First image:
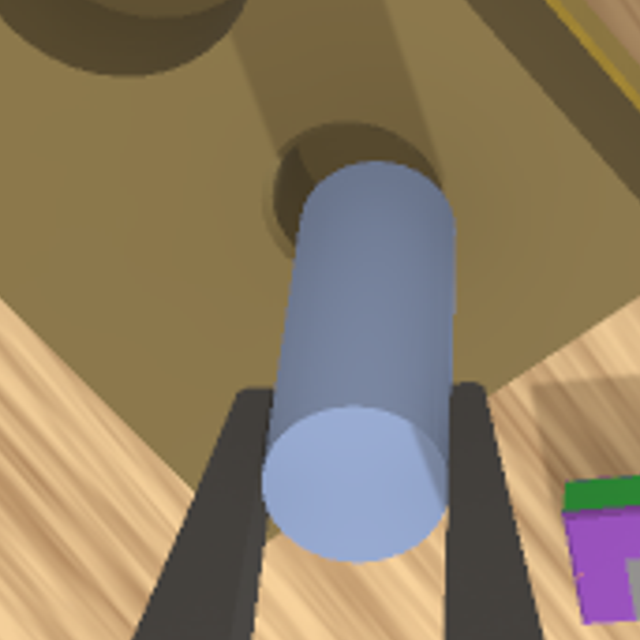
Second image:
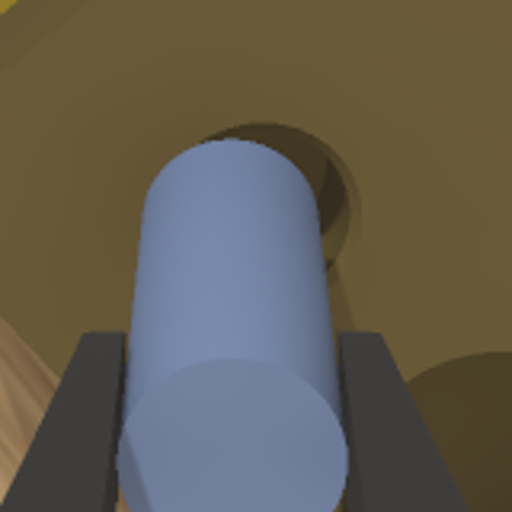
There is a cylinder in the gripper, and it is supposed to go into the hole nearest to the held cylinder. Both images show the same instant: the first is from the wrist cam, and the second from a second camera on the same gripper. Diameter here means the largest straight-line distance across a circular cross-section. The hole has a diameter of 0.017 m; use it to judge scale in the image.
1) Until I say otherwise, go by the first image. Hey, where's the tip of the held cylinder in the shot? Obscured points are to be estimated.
[377, 231]

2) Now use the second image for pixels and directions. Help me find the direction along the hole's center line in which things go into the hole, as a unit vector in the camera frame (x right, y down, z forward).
[-0.10, -0.31, 0.95]

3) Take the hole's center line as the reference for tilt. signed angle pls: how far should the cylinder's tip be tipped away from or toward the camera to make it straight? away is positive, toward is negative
-2°

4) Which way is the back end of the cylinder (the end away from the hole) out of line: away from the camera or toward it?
Toward it

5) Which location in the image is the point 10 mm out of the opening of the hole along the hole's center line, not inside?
[272, 264]

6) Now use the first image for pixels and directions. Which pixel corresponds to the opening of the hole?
[353, 205]

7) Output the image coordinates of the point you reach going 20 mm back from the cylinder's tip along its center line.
[369, 332]

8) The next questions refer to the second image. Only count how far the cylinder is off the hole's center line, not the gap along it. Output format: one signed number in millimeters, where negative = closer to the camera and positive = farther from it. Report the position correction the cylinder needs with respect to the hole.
2.0

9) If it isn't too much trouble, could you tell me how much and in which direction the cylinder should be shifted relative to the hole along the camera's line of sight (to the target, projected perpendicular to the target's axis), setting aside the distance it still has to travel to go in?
2.0 mm away from the camera

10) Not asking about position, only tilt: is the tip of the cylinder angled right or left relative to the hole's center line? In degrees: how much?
5° right

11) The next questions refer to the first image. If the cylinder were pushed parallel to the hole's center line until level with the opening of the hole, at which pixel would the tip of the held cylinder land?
[381, 217]

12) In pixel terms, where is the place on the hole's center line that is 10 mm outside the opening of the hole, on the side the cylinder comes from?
[337, 252]

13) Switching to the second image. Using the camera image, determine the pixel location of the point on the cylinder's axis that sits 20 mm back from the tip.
[231, 314]

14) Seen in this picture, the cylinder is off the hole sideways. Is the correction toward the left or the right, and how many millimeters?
Toward the right, 2.5 mm

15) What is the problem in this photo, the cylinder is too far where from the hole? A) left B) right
A

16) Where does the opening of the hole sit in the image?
[258, 222]

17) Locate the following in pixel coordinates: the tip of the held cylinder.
[230, 223]

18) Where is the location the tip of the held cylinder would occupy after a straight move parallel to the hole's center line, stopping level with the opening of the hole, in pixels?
[226, 210]
